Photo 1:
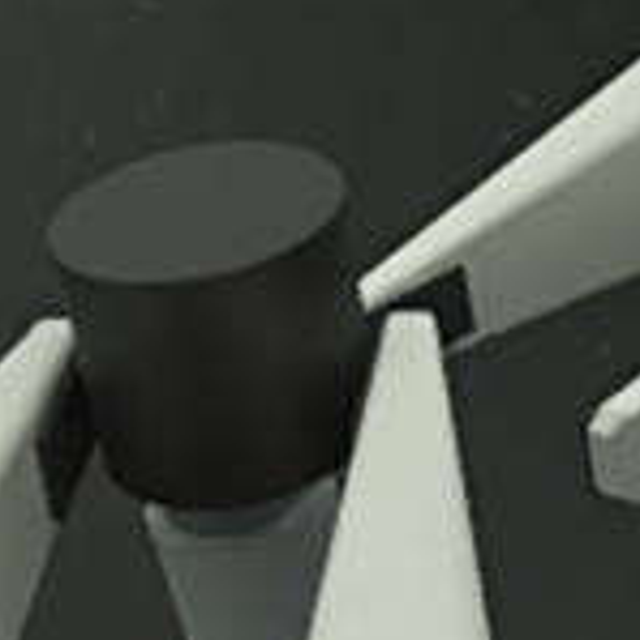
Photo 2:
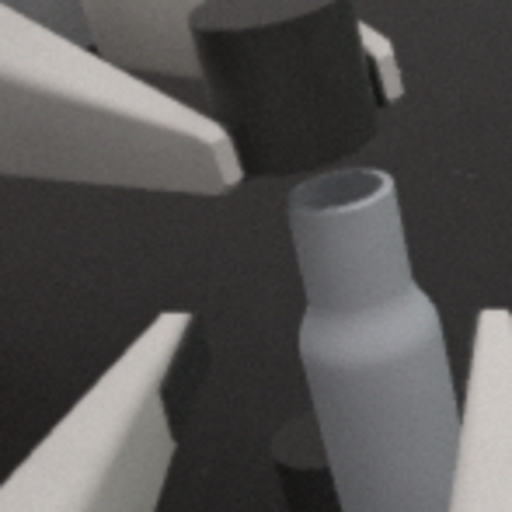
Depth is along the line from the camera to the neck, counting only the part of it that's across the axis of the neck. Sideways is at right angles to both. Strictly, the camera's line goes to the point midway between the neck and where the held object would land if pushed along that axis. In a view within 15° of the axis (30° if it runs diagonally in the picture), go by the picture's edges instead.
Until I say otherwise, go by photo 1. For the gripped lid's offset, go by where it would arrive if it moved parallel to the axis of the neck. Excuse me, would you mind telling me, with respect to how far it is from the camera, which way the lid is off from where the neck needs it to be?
Too near the camera
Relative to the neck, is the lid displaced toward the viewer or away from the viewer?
Toward the viewer
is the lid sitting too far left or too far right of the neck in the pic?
too far right
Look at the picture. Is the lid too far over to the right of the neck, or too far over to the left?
right
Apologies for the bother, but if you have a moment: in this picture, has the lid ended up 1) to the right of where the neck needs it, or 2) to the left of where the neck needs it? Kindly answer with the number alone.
1
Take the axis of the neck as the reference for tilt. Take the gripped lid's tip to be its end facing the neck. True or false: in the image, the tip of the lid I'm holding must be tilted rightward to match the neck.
True
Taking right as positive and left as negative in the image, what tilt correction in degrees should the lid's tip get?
3°
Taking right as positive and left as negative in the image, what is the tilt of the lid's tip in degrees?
-3°
